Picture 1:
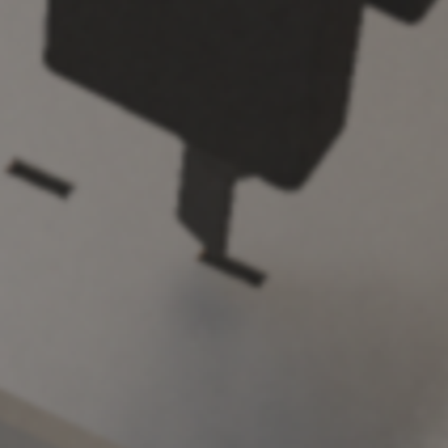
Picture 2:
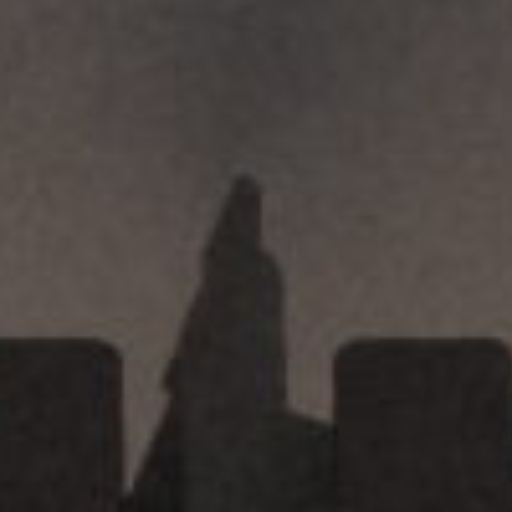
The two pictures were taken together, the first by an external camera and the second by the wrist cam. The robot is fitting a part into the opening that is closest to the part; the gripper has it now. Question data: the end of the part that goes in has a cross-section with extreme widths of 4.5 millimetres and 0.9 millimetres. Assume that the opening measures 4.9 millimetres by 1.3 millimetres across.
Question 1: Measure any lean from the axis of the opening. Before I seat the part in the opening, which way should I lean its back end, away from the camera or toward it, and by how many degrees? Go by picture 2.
Toward the camera, by 5 degrees.

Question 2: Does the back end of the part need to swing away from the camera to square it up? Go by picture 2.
No

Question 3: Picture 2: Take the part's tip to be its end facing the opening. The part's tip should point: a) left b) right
b

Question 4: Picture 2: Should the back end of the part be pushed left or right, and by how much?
Left, 3°

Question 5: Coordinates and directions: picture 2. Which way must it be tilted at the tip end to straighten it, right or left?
right

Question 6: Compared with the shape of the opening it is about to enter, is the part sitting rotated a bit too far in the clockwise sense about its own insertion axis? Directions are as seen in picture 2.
Yes

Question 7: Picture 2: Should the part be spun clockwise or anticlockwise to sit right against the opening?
anticlockwise

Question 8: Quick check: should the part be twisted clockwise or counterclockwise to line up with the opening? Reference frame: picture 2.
counterclockwise

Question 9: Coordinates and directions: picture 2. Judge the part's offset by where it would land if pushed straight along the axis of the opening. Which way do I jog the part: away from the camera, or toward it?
away

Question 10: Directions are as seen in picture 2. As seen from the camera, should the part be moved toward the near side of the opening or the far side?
far

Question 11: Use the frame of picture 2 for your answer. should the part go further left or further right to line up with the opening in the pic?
further right

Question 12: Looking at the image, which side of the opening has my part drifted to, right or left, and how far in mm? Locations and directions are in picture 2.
Left, 0.8 mm

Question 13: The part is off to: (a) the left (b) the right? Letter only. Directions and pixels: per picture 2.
a
